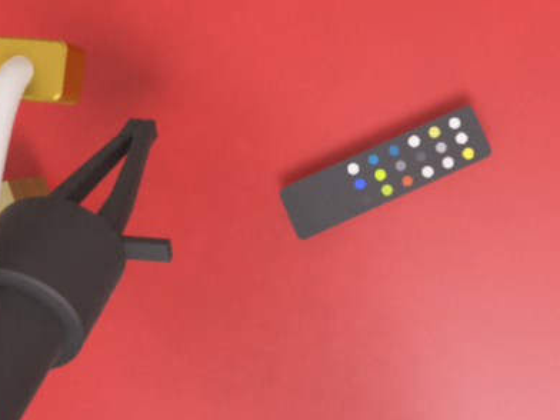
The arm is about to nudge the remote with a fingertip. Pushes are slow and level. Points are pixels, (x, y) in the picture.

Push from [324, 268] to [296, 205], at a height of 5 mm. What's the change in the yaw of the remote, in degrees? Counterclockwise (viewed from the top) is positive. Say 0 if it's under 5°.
-17

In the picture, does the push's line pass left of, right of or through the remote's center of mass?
Left of it

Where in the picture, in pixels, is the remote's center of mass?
[386, 171]
